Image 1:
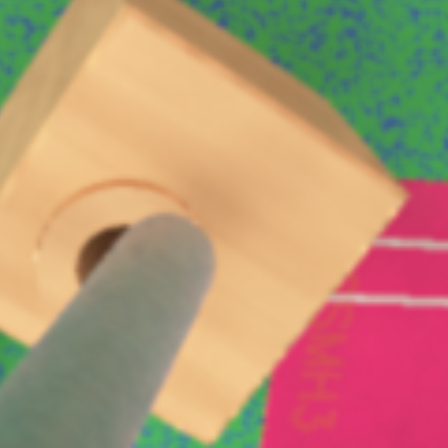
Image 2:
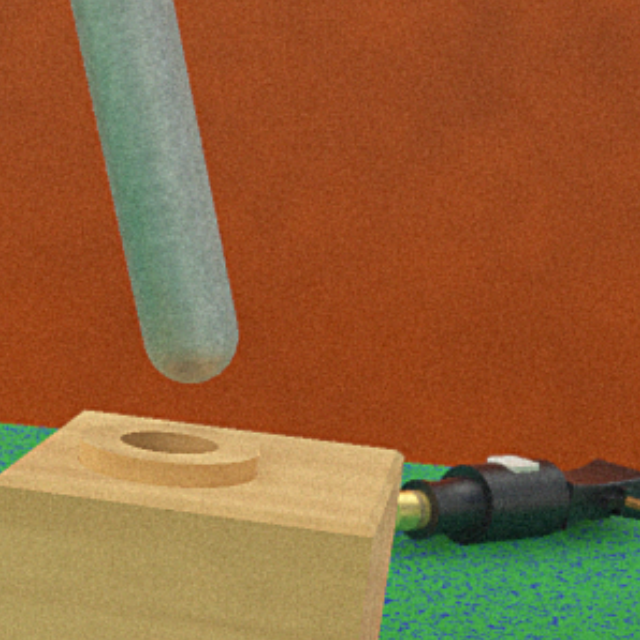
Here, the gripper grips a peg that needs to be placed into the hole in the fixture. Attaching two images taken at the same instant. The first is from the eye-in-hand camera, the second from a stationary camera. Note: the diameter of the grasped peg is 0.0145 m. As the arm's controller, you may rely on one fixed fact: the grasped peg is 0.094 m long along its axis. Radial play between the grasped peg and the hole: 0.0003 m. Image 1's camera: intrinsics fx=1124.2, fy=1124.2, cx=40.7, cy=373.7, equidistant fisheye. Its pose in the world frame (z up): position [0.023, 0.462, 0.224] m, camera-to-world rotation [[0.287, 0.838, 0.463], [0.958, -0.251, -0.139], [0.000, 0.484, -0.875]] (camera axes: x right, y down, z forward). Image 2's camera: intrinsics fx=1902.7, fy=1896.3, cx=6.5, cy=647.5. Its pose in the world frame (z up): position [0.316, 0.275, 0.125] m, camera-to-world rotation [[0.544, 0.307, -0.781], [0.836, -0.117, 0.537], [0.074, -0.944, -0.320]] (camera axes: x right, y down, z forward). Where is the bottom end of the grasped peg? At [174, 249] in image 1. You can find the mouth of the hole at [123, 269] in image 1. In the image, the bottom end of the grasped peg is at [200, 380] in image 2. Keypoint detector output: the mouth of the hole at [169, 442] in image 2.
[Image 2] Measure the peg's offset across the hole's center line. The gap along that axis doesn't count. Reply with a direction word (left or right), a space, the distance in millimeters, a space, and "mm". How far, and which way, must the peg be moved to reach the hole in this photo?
left 3.6 mm
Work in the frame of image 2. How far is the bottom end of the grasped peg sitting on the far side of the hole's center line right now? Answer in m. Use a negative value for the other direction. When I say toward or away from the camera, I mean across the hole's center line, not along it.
0.0089
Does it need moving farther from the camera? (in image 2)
No.
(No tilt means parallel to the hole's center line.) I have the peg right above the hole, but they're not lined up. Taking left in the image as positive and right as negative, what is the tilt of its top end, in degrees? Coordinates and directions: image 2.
17.5°
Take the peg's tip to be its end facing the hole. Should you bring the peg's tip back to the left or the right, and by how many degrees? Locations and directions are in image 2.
The left, 17.5°
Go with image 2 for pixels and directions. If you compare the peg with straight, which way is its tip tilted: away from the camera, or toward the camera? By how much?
Away from the camera, 2.1 degrees
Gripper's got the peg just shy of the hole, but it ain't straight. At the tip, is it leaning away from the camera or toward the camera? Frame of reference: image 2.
Away
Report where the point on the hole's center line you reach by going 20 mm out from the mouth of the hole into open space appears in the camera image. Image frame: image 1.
[132, 326]
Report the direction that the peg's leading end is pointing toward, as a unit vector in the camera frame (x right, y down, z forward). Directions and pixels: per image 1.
[0.29, -0.39, 0.88]
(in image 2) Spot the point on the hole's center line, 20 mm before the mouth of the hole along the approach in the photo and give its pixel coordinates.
[183, 310]
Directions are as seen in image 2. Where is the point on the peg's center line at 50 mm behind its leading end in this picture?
[132, 51]
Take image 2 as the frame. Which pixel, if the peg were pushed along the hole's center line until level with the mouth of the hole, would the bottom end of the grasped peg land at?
[194, 432]
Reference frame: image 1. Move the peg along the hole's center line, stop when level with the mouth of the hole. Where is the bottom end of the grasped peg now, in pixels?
[168, 228]
